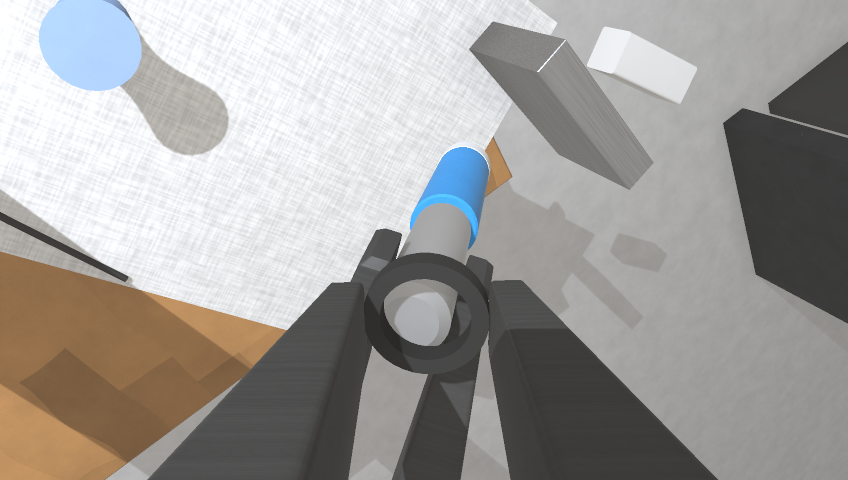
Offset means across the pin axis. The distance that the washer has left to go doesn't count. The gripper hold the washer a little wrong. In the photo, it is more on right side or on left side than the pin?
Right side
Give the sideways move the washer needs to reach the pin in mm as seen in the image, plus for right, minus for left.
-2.3 mm
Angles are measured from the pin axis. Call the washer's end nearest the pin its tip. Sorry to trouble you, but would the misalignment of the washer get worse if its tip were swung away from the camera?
No
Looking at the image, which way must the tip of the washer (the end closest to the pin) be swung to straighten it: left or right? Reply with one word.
right
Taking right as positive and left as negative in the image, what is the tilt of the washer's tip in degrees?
-2.8°
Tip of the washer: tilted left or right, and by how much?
Left by 2.8°
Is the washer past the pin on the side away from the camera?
No
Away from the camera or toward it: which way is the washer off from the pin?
toward
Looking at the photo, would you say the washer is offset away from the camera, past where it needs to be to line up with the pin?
No
